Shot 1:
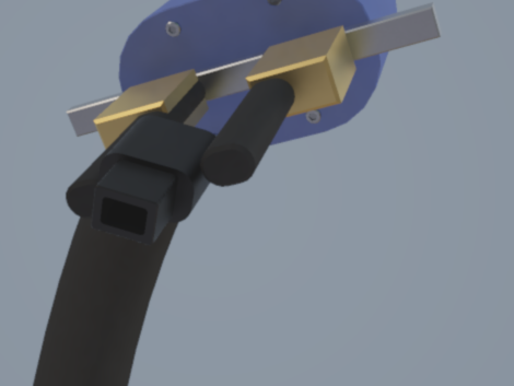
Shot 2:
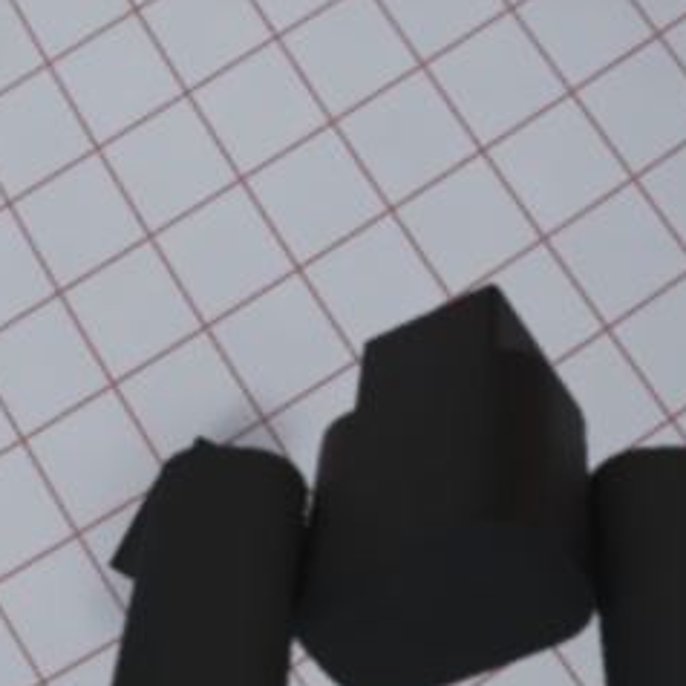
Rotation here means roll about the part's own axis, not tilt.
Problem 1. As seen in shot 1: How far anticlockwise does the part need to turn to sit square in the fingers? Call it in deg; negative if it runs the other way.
30
